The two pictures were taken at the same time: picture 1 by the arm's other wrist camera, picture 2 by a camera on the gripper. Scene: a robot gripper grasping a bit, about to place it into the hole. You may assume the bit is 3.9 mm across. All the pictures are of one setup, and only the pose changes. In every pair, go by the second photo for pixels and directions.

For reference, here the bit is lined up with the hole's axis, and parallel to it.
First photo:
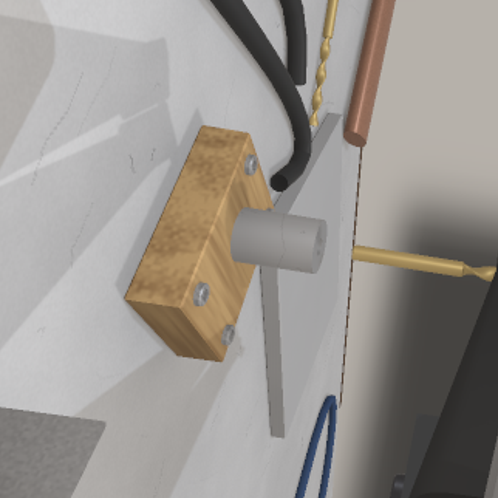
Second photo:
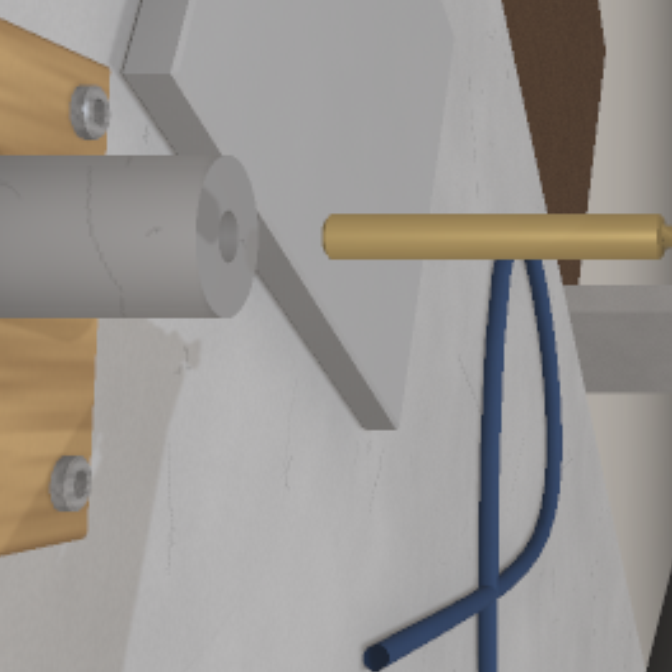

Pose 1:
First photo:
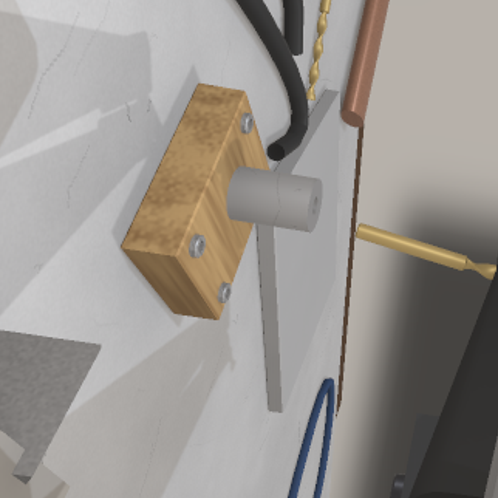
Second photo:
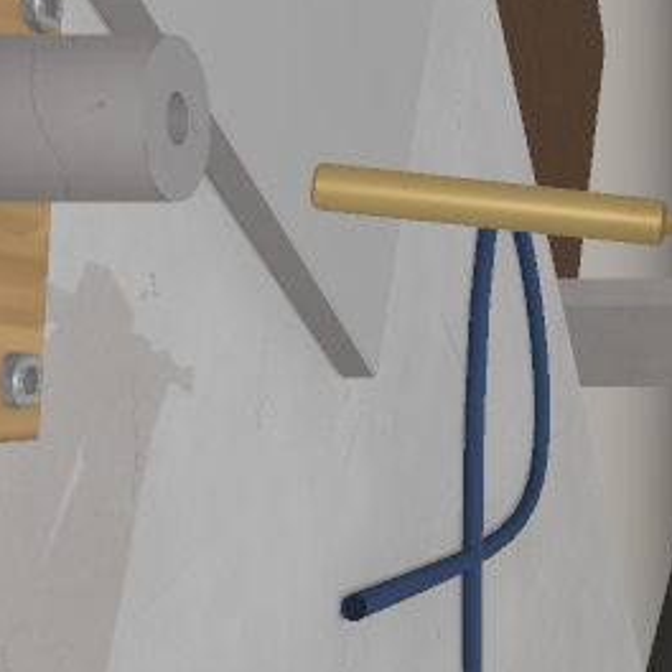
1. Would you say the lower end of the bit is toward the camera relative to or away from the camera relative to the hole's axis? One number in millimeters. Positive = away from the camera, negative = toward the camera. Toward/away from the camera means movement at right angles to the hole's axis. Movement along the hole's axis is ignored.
-2.5
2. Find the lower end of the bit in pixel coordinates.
[315, 185]
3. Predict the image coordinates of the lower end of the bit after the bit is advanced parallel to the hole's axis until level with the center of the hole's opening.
[165, 185]

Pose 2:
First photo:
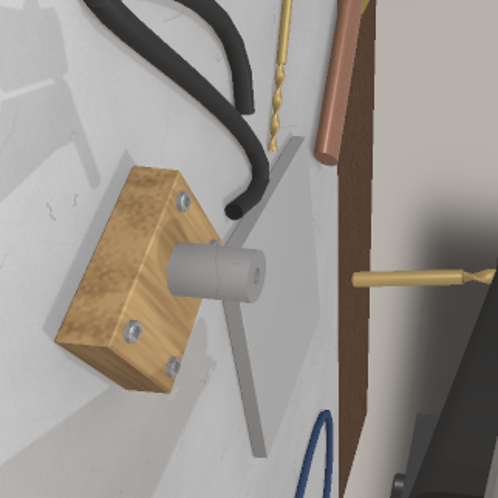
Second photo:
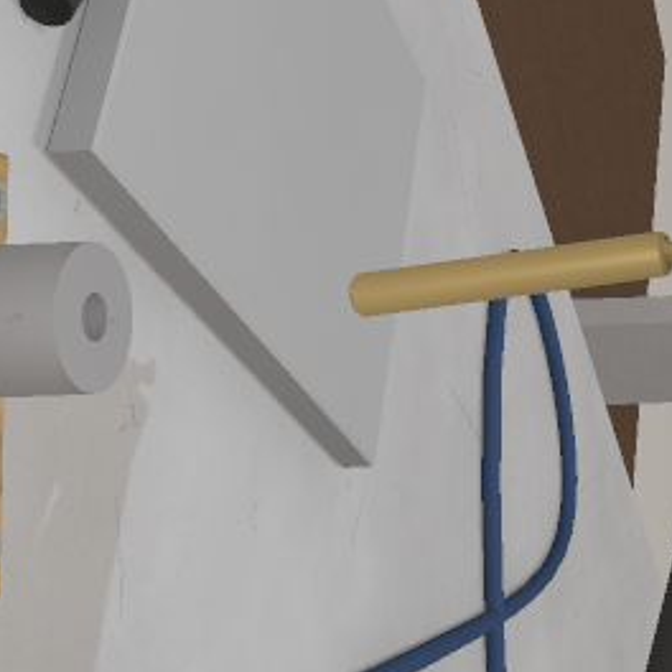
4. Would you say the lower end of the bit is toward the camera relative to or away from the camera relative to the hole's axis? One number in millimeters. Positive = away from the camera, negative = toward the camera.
-2.3
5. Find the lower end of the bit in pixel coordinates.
[357, 295]
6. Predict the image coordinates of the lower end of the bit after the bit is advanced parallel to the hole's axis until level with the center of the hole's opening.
[81, 307]

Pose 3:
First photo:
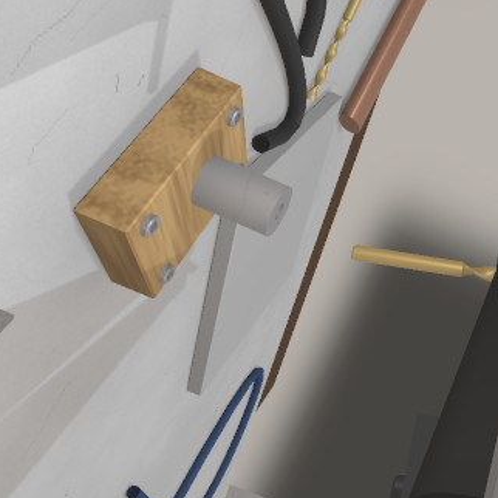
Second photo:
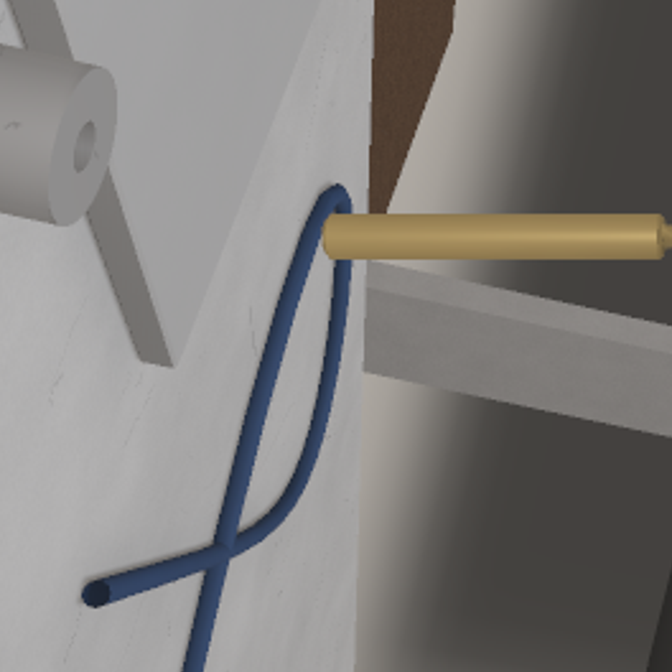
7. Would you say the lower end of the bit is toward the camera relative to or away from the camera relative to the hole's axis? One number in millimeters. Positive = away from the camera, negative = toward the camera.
-2.2
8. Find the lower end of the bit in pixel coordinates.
[327, 236]
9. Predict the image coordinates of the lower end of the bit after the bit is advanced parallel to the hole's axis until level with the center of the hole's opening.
[66, 178]

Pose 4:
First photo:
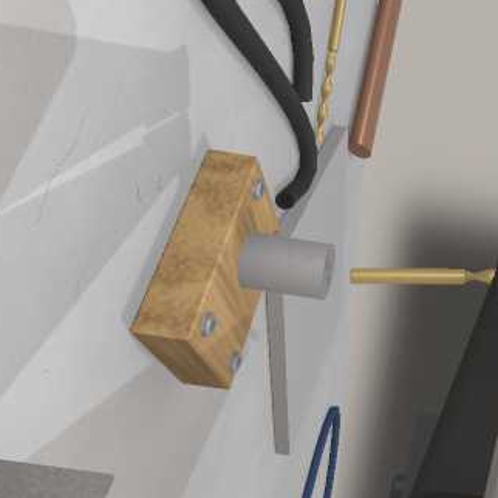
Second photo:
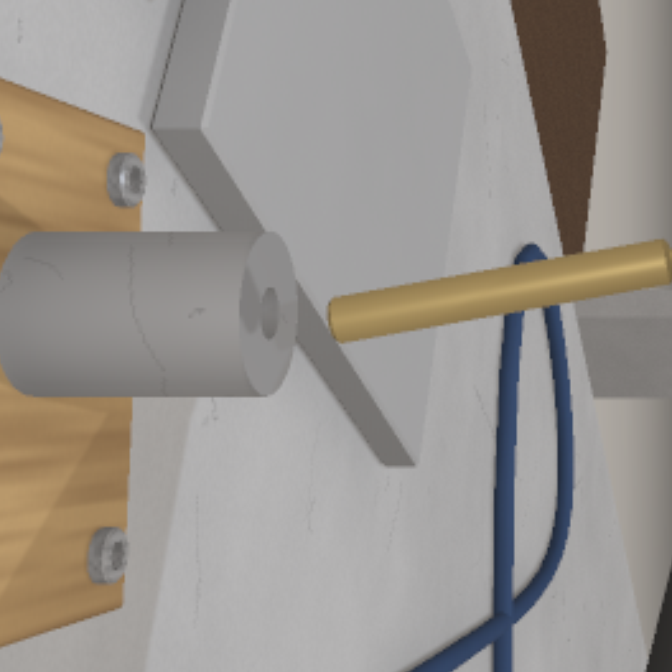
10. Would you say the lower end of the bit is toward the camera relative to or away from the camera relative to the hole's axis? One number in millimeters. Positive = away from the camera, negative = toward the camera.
-1.4
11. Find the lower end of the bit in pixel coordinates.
[332, 321]
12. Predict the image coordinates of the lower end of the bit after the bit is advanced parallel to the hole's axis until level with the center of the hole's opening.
[263, 321]

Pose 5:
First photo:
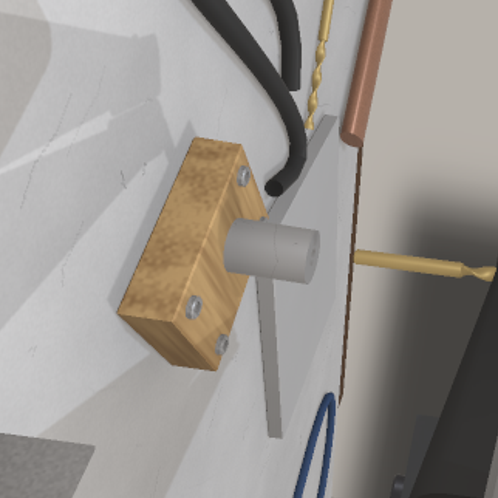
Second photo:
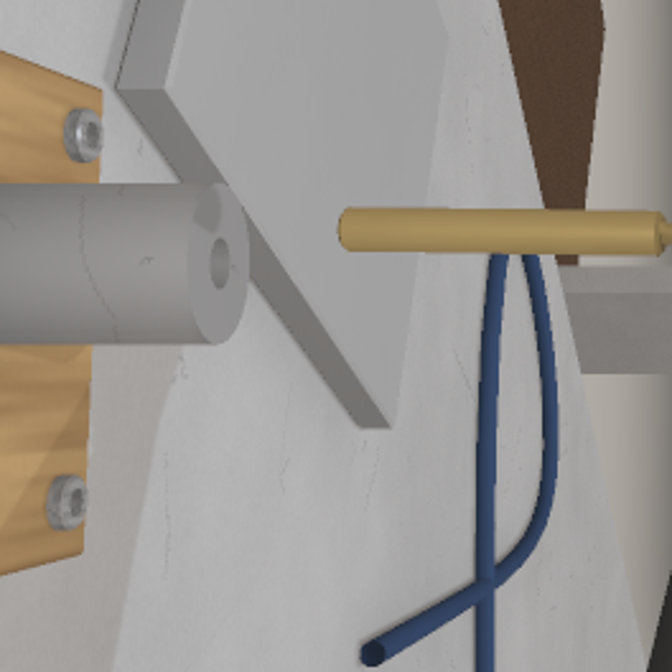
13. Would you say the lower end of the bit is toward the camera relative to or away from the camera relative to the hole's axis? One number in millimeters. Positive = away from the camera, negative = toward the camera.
2.7
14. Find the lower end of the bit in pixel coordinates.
[345, 229]
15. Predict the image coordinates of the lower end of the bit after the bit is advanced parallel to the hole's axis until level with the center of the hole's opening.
[232, 229]
